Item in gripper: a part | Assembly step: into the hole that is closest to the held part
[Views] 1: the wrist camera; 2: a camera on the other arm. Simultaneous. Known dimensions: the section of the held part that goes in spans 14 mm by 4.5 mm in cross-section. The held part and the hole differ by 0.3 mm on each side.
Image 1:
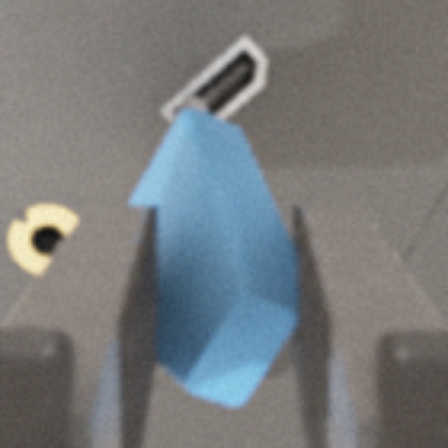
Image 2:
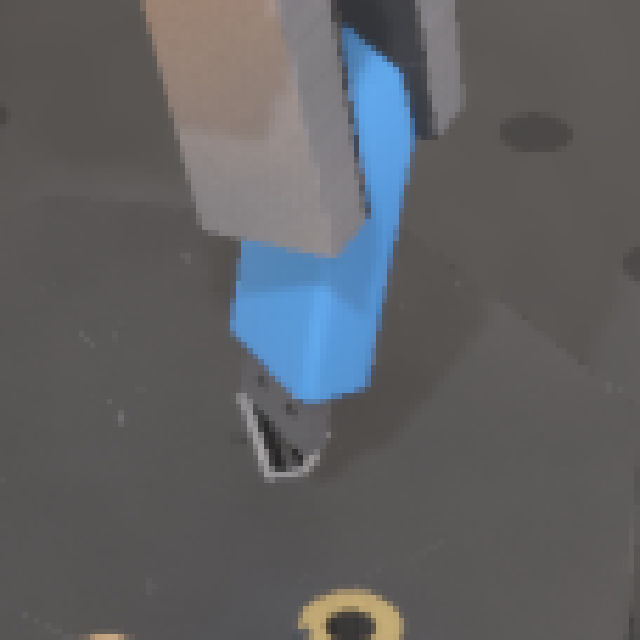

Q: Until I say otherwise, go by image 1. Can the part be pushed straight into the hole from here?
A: No. Swing the part's rear end 5 degrees left and 7 degrees toward the camera, pivoting on its leading end. Turn it 20 degrees clockwise, as seen from its rear end. Move the part 7 mm right and 4 mm toward the camera. Then guide it straight in.
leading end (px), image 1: (177, 140)
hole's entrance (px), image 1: (219, 91)
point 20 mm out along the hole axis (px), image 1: (229, 135)
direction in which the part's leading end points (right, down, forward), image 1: [-0.17, -0.39, 0.90]
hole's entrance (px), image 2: (281, 432)
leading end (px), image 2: (287, 420)
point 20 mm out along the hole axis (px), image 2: (278, 299)
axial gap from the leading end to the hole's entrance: 8 mm
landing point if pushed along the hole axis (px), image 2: (288, 474)
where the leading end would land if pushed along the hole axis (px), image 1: (175, 121)
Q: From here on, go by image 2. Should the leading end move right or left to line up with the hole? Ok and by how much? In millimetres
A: 1 mm left
